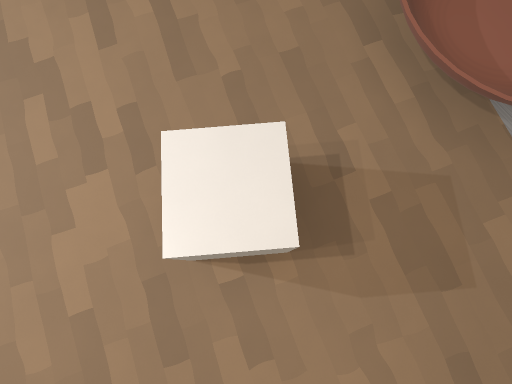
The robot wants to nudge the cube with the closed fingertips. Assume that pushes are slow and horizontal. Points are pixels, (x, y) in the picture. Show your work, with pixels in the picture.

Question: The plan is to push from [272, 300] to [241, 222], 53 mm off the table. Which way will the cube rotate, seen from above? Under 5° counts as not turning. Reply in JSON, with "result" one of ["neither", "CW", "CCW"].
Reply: Center of mass: [232, 199]
The line of the push goes through the center of mass.
That leaves almost no lever to turn it.
Answer: {"result": "neither"}
